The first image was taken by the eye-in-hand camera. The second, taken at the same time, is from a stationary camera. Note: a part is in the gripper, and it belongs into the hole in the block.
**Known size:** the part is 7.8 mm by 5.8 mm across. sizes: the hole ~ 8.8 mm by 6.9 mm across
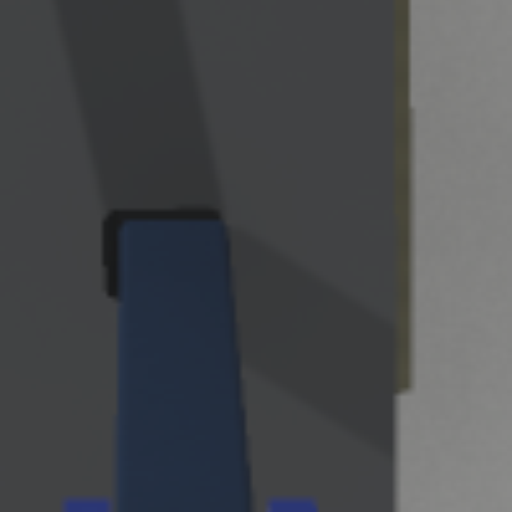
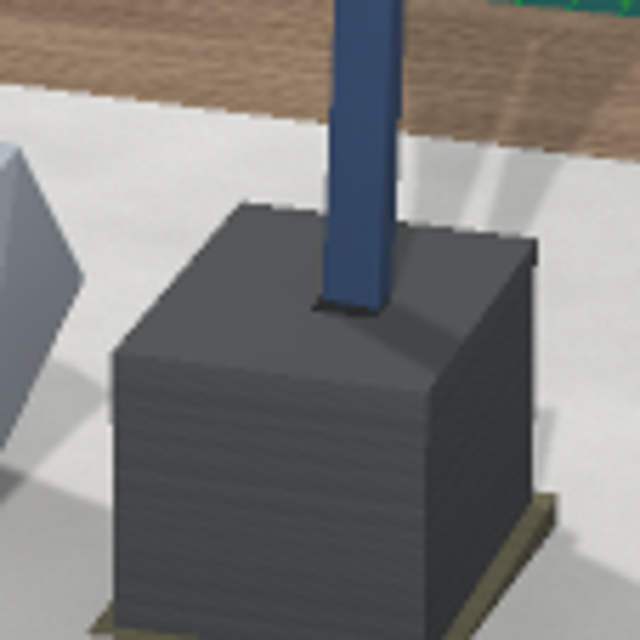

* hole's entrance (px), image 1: [163, 254]
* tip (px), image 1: [174, 259]
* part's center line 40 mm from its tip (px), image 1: [180, 458]
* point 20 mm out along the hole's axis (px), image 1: [153, 339]
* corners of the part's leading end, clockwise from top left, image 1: [120, 220], [228, 220], [227, 297], [121, 297]
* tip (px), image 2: [357, 294]
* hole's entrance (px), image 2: [350, 304]
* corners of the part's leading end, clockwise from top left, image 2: [336, 279], [394, 290], [378, 309], [320, 298]
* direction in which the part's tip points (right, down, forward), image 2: [-0.10, 0.94, 0.34]
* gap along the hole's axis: 1 mm
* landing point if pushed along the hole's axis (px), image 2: [357, 304]
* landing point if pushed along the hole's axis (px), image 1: [175, 253]
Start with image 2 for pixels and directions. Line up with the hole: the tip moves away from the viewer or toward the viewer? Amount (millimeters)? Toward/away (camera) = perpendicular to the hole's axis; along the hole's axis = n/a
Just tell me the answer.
0 mm
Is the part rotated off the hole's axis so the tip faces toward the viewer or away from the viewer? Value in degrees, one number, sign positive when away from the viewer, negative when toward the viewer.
+2
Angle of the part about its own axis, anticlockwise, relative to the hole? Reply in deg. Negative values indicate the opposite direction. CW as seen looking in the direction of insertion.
-2
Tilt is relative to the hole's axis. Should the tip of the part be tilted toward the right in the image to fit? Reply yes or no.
yes
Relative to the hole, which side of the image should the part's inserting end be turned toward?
Right
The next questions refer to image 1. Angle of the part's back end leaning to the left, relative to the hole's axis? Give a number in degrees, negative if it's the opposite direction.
-2
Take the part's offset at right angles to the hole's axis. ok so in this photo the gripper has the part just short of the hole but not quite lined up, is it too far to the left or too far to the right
too far to the right
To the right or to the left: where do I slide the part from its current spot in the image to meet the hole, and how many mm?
To the left, 1 mm
